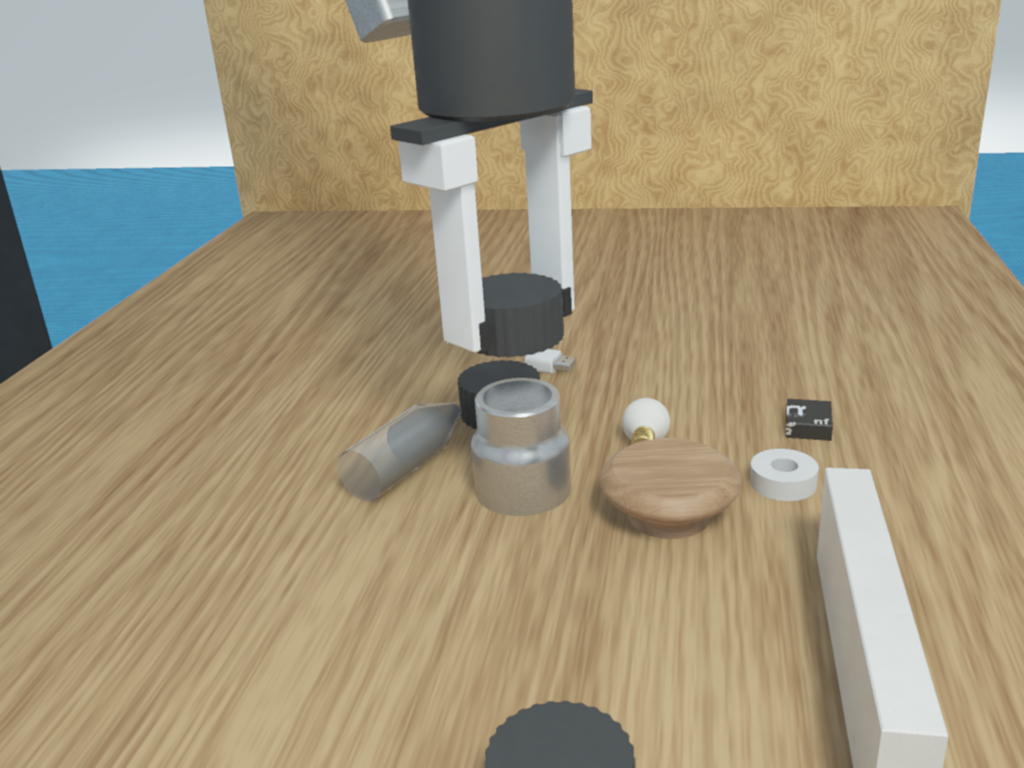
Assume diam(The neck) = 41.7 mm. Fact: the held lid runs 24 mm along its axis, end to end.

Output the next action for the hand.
It's lined up and straight, so slide it straight on.
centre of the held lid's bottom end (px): [513, 336]
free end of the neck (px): [517, 395]
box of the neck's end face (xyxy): [476, 378, 557, 414]
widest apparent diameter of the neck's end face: 82 px
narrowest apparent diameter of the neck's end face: 36 px
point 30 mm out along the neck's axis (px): [513, 339]
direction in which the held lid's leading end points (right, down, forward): [0.06, 0.90, 0.43]

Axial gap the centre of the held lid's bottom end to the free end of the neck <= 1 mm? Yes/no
no
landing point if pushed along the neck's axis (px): [517, 395]
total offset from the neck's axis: 0.0 mm
